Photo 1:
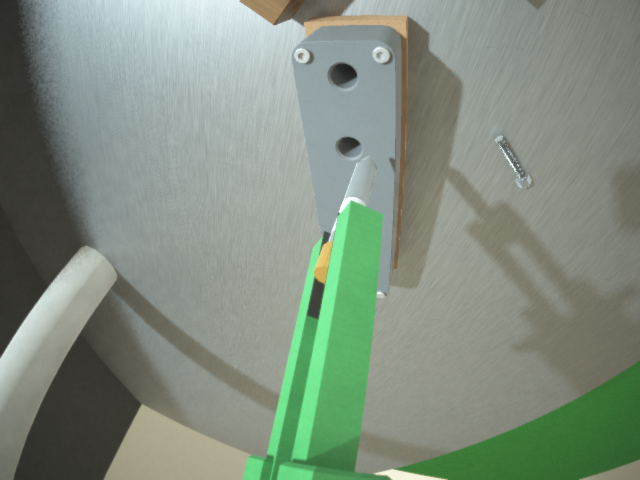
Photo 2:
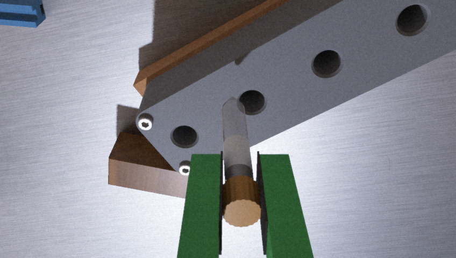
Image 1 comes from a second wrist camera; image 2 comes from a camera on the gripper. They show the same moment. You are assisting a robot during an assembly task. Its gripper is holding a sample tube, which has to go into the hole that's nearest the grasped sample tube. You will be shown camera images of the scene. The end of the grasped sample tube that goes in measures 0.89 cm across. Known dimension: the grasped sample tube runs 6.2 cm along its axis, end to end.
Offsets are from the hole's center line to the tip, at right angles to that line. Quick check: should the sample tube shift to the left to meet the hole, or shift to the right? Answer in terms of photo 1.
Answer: It should shift to the left.
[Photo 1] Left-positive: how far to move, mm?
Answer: 10 mm
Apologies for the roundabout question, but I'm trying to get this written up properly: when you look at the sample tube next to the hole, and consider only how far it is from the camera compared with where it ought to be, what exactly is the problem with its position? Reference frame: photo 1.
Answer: It's too close to the camera
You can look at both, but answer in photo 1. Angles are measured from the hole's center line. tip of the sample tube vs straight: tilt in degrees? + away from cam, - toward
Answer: -2°
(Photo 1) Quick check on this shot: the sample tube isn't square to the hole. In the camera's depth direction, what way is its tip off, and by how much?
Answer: Toward the camera, 2°
